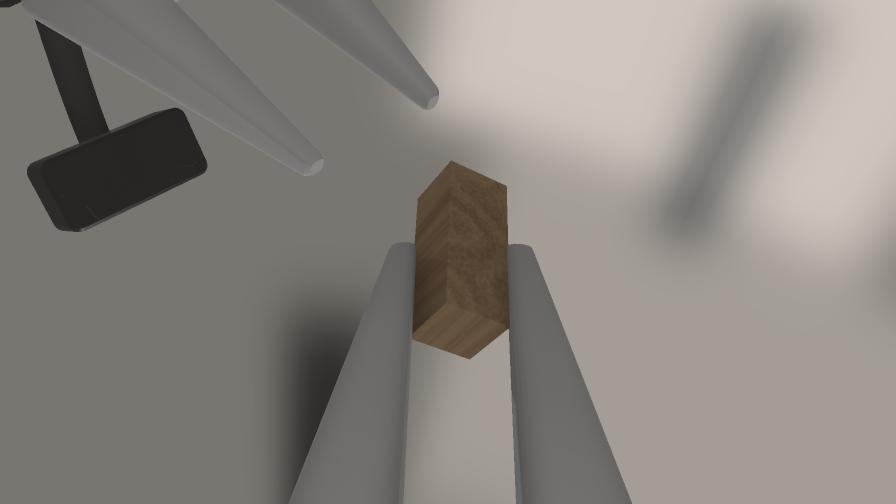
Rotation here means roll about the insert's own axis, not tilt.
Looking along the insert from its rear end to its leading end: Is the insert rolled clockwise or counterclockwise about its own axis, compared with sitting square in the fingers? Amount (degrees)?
31.2° clockwise
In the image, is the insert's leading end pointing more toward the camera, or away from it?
away
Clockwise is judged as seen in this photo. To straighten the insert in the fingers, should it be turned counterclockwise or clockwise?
counterclockwise
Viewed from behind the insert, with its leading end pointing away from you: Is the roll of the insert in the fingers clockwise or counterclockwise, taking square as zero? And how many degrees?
31.2° clockwise
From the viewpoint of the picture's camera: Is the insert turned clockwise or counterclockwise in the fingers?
clockwise
